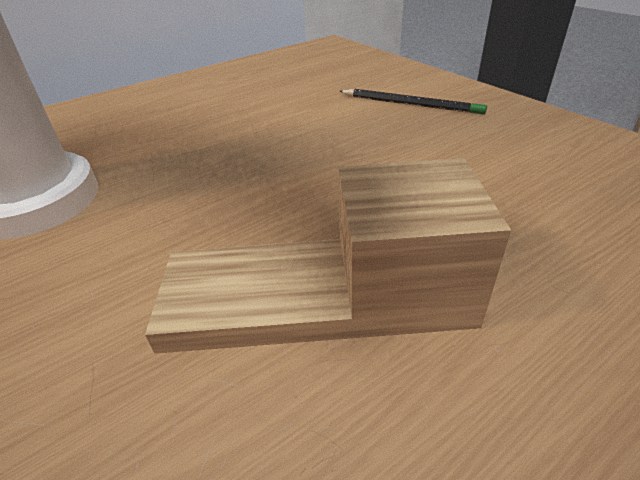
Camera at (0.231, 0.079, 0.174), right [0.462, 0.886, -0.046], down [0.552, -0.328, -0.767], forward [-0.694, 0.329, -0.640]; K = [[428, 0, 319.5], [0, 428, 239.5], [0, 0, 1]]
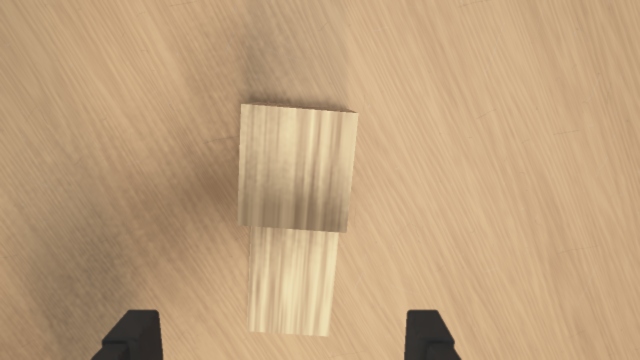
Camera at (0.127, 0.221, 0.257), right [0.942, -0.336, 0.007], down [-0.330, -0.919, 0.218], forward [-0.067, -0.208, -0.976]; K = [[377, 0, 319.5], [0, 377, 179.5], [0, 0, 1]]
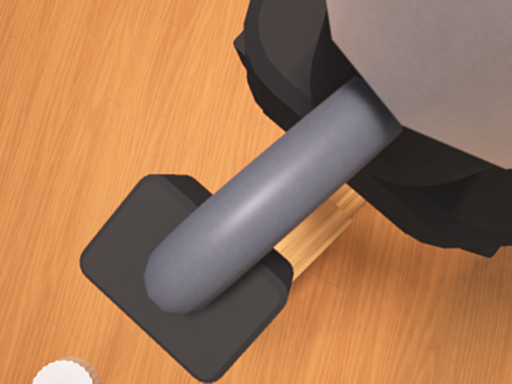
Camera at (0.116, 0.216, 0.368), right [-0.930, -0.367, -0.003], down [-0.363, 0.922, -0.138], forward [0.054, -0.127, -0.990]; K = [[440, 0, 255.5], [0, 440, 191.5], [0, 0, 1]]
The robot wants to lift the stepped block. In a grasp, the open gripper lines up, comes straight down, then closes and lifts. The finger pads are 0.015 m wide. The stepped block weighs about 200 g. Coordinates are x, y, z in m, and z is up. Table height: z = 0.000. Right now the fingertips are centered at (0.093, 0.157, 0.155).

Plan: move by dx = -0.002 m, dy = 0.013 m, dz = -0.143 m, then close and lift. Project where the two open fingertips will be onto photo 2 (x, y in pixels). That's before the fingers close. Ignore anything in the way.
(236, 186) and (347, 187)

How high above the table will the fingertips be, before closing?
0.012 m

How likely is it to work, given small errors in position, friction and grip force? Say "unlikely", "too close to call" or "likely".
likely

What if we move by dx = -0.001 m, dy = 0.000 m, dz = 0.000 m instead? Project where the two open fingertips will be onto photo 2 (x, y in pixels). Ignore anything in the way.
(160, 336) and (403, 335)
